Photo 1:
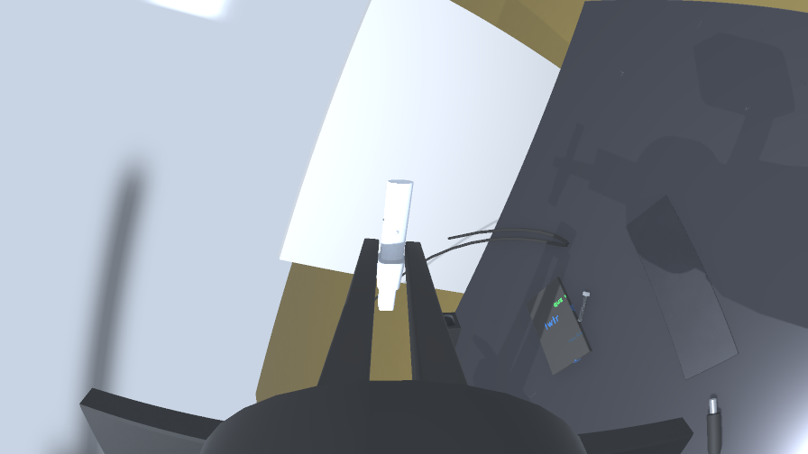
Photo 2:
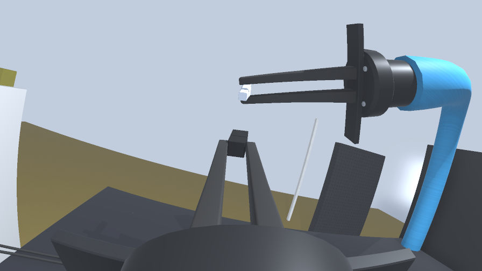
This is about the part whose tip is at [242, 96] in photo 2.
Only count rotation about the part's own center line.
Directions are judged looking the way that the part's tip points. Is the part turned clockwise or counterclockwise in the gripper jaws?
counterclockwise
